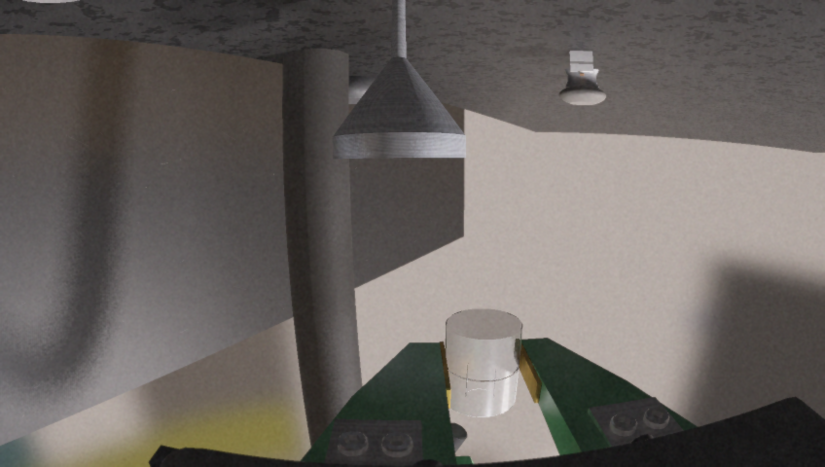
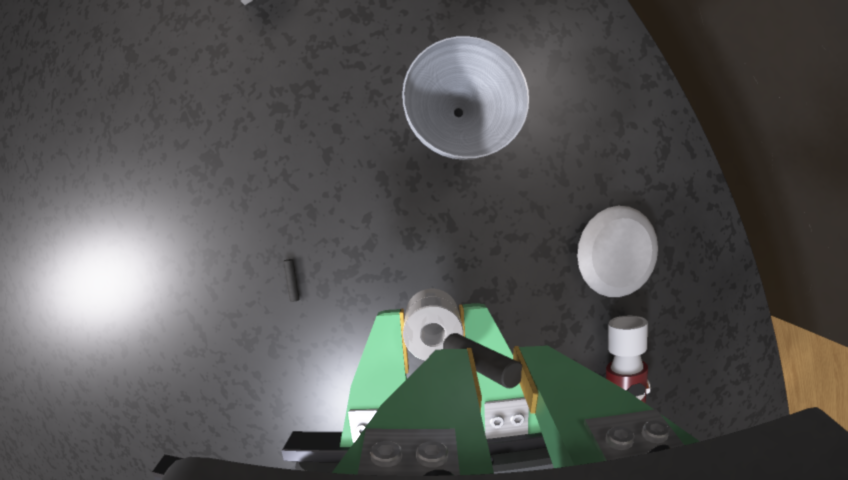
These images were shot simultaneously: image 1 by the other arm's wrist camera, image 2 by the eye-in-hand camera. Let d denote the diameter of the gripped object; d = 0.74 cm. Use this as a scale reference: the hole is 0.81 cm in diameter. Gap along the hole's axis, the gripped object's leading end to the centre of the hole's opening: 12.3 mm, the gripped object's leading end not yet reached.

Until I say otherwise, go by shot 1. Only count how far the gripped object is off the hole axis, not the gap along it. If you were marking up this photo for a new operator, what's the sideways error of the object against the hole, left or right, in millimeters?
Left, 5.8 mm

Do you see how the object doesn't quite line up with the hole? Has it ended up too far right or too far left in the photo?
It's ended up too far left.

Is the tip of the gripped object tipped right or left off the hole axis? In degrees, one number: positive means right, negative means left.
26.8
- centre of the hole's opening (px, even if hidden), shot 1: [479, 397]
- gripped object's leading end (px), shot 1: [457, 429]
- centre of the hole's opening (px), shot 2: [433, 334]
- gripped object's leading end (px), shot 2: [452, 344]
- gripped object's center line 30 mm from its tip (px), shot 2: [513, 375]
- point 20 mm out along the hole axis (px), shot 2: [435, 358]
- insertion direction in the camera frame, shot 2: [0.00, -0.13, 0.99]
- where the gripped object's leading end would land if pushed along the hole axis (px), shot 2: [450, 330]
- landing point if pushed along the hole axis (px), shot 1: [459, 396]

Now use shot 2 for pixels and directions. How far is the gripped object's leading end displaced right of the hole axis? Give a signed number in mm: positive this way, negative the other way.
5.8

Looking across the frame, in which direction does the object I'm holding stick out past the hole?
To the right.
